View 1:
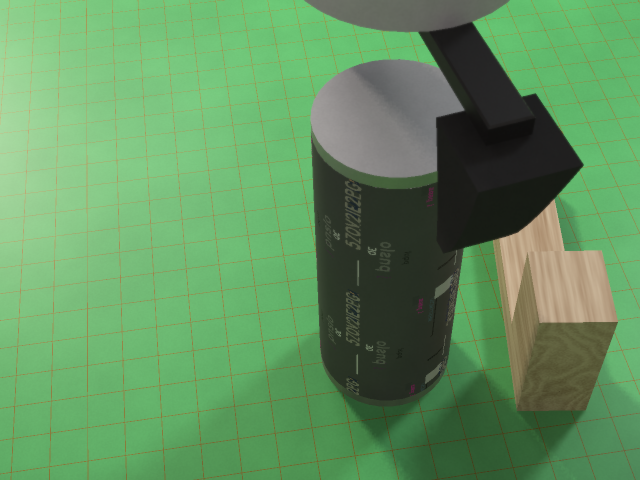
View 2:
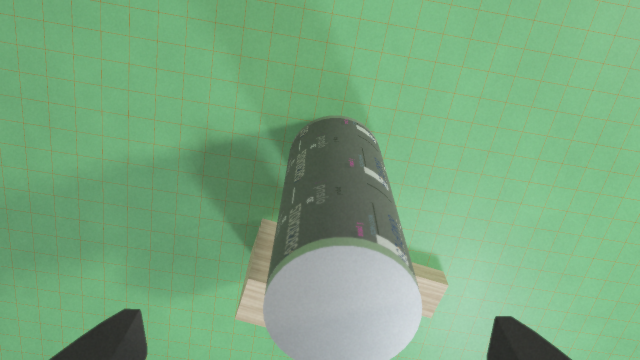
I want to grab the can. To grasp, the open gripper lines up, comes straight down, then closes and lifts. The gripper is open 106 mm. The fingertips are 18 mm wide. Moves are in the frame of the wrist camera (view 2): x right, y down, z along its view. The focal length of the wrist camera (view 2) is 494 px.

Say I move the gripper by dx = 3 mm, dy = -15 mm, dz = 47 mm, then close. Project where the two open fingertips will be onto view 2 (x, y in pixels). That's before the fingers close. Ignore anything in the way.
(193, 257) and (456, 262)

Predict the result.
It's held firmly, and lifts cleanly.
